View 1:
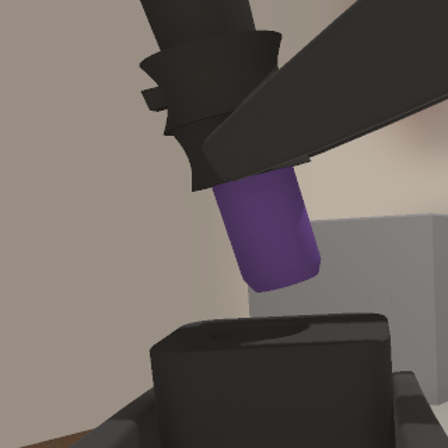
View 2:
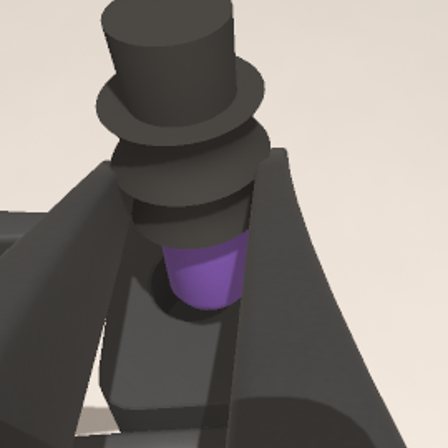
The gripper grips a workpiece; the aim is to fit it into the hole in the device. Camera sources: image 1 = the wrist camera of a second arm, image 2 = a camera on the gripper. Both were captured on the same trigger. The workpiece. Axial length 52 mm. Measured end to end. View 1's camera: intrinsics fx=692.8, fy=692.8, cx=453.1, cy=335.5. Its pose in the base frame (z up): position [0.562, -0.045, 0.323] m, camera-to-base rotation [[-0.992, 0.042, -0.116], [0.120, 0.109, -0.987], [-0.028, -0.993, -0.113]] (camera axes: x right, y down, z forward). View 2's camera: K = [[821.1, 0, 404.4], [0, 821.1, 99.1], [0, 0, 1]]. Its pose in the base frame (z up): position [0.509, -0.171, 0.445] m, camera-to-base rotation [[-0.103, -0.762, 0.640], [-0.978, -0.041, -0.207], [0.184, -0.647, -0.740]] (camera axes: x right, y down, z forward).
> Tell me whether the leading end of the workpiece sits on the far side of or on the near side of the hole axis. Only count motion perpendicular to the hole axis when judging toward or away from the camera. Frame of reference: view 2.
Near side
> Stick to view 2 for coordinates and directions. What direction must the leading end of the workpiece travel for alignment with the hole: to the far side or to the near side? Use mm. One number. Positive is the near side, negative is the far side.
-6
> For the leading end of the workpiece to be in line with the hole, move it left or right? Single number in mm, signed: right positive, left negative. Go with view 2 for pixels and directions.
-3
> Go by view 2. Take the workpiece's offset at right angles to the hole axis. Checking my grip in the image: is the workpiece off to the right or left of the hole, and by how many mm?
Right, 3 mm
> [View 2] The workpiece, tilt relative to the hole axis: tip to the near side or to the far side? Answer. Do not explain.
Near side
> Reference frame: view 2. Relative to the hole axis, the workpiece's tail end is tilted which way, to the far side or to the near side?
Far side
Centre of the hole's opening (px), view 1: (256, 331)
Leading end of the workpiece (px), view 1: (286, 282)
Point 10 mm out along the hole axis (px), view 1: (251, 272)
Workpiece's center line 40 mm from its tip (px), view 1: (209, 42)
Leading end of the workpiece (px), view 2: (214, 282)
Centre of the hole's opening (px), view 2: (196, 278)
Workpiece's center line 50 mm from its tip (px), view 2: (169, 22)
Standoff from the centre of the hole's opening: 8 mm
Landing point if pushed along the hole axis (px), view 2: (217, 304)
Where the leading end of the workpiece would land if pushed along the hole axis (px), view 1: (290, 325)
